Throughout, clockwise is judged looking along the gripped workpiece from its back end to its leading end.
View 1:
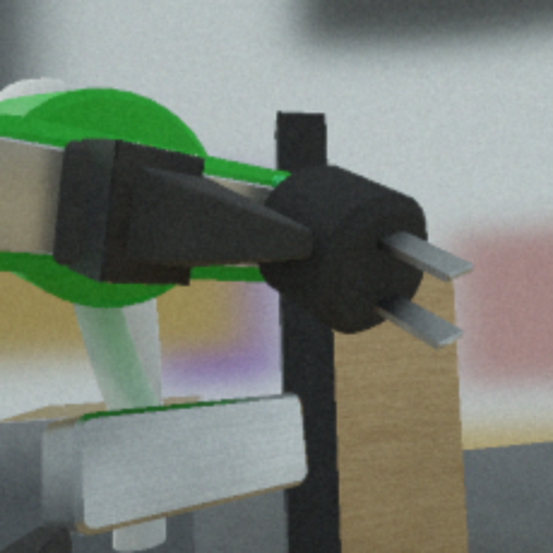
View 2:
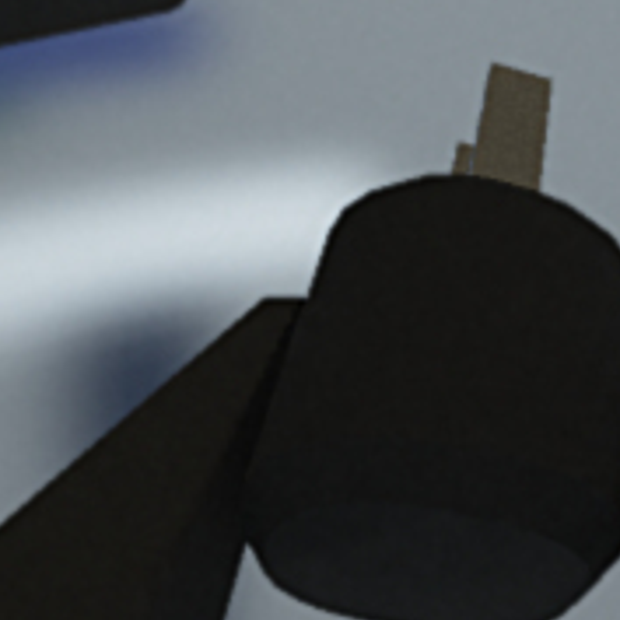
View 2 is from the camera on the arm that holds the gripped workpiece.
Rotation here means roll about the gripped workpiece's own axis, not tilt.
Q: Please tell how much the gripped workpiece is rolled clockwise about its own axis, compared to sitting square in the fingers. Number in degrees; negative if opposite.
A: +19
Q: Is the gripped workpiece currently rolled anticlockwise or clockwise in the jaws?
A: clockwise
